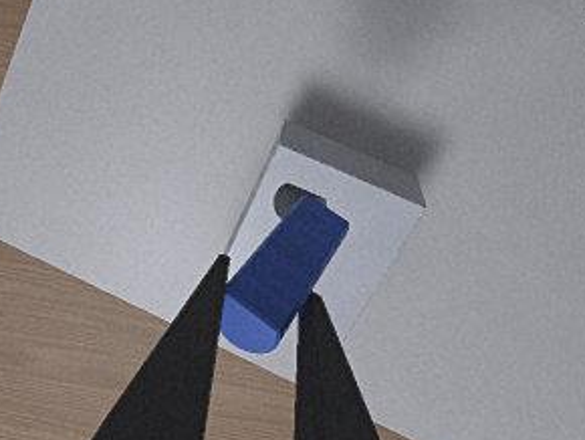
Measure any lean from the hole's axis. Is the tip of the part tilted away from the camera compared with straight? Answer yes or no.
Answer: no

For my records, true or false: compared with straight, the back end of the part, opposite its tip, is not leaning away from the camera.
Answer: False

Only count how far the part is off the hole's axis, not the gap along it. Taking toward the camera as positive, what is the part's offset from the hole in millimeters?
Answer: 16.2 mm

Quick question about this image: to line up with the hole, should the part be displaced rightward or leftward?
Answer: It should be displaced leftward.

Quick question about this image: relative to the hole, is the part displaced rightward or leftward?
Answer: It's displaced rightward.

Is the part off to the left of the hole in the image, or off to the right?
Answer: It's off to the right.

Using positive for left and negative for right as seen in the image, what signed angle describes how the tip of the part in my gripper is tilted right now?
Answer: -20°

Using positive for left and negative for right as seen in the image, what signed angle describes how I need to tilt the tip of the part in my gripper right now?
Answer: 20°

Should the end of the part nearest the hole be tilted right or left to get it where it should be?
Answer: left
